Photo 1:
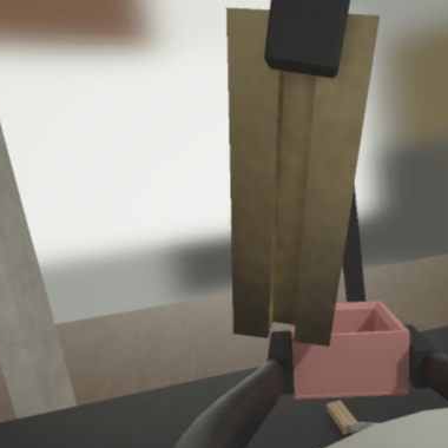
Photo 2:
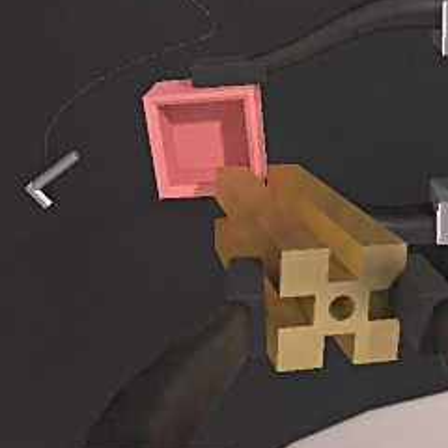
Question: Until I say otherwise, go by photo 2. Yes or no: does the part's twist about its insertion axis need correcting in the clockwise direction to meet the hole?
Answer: No

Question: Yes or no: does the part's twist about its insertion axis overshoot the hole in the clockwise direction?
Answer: Yes

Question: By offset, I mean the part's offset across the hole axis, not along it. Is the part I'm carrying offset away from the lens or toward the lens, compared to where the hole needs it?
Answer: It's offset away from the lens.

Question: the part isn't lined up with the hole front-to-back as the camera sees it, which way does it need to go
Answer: forward, toward the camera

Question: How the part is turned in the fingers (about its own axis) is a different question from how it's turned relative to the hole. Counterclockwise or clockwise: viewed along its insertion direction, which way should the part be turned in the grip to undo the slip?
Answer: It should be turned counterclockwise in the grip.

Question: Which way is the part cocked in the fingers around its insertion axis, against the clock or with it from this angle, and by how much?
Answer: With the clock, 2°

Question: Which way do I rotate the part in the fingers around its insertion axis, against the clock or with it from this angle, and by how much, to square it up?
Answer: Against the clock, 2°

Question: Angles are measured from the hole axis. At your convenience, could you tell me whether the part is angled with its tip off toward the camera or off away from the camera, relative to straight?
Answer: Away

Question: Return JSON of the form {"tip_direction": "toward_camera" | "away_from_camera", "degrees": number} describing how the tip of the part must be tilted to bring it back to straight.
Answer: {"tip_direction": "toward_camera", "degrees": 13}

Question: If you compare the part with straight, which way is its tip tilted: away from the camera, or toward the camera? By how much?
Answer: Away from the camera, 13 degrees

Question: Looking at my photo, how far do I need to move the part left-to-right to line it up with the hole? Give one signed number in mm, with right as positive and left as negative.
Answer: -24.5 mm

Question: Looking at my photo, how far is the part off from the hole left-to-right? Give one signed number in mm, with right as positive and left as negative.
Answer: +24.5 mm

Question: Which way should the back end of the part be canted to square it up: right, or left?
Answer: It should be canted left.

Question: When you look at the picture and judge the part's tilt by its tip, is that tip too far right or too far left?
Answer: The tip is too far left.
